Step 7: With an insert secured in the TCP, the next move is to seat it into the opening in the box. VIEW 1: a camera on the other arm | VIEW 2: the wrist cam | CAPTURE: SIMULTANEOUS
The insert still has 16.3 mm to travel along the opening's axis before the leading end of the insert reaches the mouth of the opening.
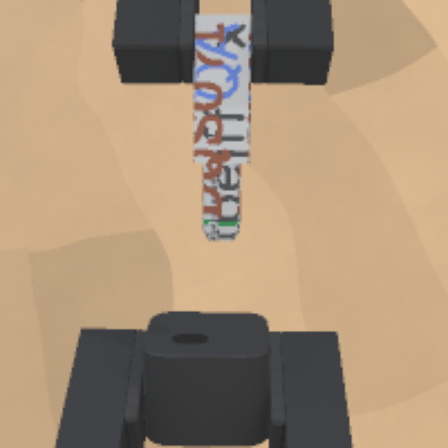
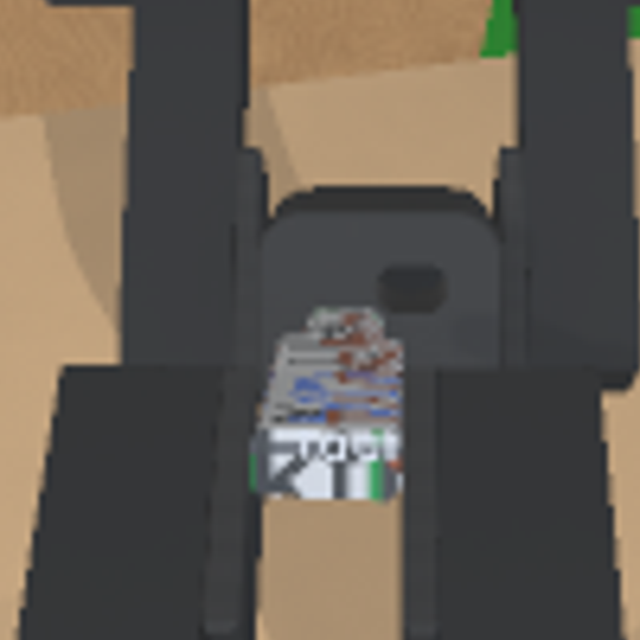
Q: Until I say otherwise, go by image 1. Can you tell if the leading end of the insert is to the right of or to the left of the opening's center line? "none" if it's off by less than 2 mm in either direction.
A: right
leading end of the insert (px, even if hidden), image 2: (346, 326)
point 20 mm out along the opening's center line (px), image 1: (188, 215)
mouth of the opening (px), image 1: (190, 338)
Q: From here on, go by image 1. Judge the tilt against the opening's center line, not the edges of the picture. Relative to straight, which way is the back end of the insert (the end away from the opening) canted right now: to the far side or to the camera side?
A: Far side
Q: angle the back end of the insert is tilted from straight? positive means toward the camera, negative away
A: -3°
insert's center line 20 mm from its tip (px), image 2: (335, 401)
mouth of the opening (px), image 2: (411, 289)
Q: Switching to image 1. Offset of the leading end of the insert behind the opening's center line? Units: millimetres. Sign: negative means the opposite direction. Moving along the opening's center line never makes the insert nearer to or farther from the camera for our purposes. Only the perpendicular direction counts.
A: -0.3
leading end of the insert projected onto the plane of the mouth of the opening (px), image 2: (351, 288)
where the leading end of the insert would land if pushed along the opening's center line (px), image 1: (220, 339)
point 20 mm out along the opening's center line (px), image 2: (412, 336)
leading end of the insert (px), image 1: (221, 239)
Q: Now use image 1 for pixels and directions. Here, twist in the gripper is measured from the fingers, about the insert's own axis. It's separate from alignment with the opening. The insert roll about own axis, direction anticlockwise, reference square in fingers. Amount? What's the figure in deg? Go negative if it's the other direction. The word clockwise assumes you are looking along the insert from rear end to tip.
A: -2
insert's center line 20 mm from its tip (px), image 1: (222, 105)
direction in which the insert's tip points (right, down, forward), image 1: [-0.01, 0.99, 0.12]
